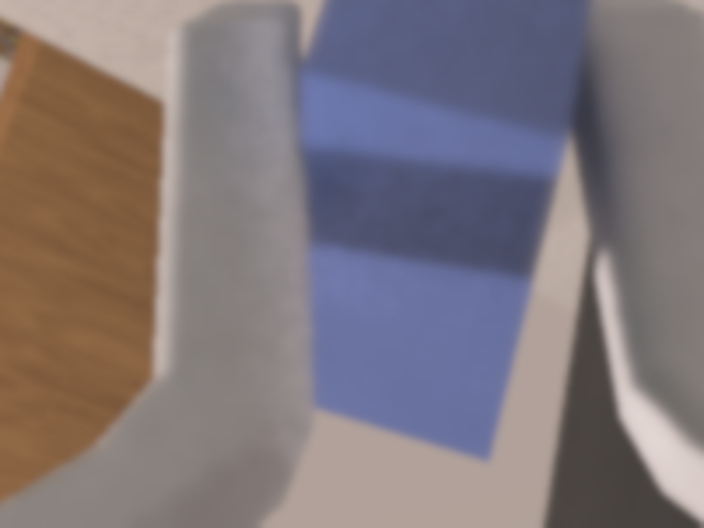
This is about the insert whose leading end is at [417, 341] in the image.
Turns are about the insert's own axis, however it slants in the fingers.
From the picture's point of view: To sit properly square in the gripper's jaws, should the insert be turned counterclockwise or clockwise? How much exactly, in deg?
Counterclockwise, 18°
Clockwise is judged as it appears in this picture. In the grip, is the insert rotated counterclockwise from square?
No
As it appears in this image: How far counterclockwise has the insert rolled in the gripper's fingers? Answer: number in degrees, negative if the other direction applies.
-18
